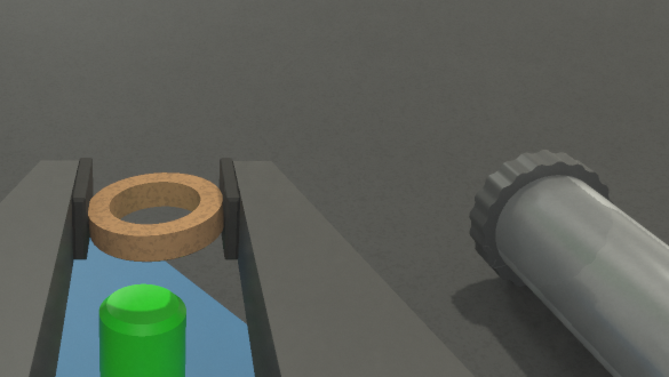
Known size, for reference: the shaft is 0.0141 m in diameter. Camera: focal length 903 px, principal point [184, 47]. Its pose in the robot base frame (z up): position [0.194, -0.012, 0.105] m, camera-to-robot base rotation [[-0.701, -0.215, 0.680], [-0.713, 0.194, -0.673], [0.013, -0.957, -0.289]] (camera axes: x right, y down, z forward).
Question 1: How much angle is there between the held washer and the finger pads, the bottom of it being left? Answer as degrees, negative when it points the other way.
-5

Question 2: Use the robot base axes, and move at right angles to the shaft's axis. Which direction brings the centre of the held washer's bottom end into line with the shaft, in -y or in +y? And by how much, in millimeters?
+y, 8.4 mm

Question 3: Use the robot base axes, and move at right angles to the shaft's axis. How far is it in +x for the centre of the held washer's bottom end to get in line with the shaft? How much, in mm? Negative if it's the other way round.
-5.6

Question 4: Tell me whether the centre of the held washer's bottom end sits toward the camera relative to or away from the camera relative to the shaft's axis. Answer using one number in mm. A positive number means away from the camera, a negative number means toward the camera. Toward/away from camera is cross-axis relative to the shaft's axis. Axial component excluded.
+9.8

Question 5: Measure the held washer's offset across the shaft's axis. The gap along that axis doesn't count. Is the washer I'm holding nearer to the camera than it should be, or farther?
It's farther than it should be.

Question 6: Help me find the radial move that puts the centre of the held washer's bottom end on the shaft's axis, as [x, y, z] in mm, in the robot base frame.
[-5.6, 8.4, 0.0]

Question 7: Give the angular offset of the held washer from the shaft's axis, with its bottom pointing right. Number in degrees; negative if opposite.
+5

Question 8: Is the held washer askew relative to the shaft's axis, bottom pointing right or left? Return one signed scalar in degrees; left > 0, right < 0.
-5

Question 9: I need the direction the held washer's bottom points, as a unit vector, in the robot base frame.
[-0.06, -0.07, -1.00]

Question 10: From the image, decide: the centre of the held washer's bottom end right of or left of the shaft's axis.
Right

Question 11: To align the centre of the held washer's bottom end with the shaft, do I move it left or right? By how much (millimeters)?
Left, 2.4 mm
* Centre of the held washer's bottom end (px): [157, 227]
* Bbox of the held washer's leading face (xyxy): [90, 197, 224, 262]
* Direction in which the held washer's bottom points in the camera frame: [0.08, 0.95, 0.29]
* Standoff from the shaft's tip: 8.3 mm
